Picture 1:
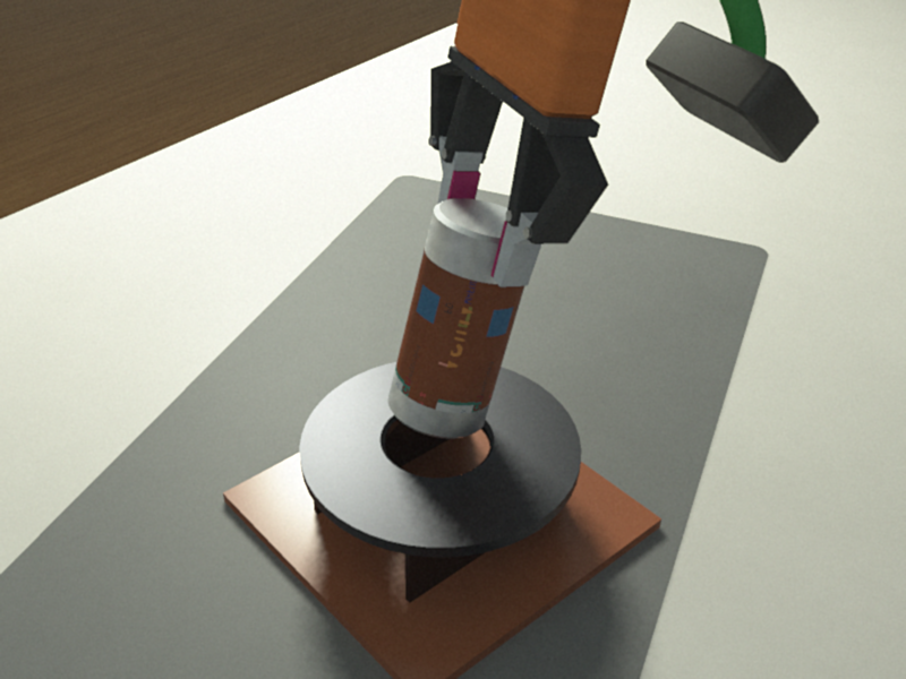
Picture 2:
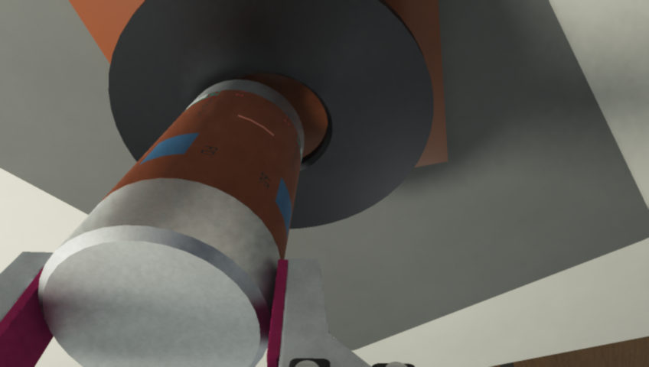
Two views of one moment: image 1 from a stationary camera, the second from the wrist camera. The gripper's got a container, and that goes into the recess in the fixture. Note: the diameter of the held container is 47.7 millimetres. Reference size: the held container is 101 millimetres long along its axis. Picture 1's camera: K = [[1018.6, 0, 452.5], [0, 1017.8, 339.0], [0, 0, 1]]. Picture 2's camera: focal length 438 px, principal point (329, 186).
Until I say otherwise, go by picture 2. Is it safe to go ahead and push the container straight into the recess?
No. Tilt the container's rear end 5.8° right and 14.6° to the far side, pivoting on its leading end. Move the container 9 mm right and 1 mm to the far side. Then guide it straight in.
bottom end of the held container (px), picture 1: (435, 412)
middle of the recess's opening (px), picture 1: (437, 438)
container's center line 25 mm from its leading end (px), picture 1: (447, 367)
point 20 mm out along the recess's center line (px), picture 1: (437, 406)
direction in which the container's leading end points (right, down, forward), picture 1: [-0.23, 0.87, 0.44]
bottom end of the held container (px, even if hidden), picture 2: (246, 136)
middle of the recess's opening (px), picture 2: (268, 129)
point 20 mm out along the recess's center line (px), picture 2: (264, 159)
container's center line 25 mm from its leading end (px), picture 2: (233, 163)
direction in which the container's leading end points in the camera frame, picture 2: [0.02, -0.49, 0.87]
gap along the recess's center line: 9 mm
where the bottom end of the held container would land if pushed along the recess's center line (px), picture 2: (248, 123)
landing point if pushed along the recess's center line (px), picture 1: (435, 426)
